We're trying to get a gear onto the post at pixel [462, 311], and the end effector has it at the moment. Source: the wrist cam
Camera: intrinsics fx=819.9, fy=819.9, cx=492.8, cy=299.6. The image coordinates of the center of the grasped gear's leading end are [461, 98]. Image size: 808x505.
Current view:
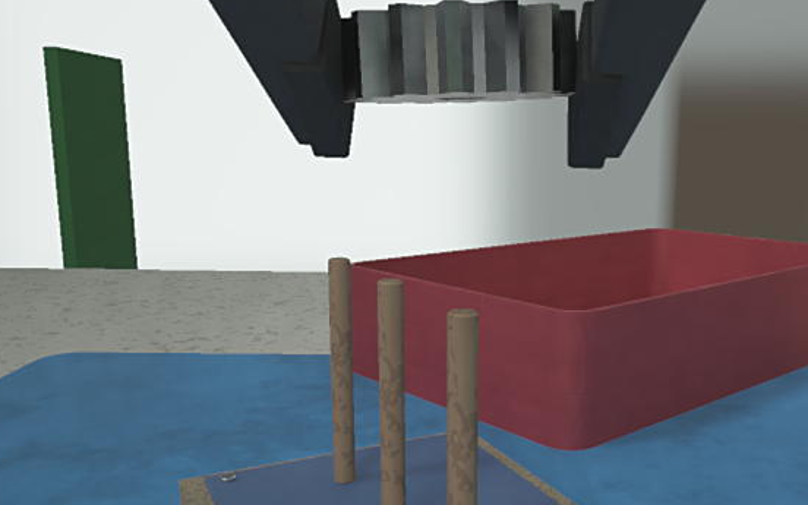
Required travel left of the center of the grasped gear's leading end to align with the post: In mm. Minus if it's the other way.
-0.3
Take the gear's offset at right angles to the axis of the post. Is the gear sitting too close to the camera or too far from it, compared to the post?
Too close
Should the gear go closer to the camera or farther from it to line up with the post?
Farther
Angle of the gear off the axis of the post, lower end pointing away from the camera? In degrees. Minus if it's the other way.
0
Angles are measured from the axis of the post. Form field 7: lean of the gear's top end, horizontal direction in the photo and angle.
Left, 2°
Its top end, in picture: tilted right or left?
left
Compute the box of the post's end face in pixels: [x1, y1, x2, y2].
[450, 308, 475, 313]
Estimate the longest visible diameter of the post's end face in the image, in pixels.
25 px
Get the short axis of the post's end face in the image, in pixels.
5 px
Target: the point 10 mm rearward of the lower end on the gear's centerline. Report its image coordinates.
[458, 18]
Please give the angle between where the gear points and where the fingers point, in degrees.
57°
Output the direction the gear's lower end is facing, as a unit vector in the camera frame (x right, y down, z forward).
[0.03, 0.98, 0.20]
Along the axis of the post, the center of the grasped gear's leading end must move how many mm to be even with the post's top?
36.5 mm
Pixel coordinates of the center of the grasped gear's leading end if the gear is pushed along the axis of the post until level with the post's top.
[460, 367]
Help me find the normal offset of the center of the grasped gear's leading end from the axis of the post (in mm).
37.2 mm
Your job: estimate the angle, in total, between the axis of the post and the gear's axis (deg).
2°
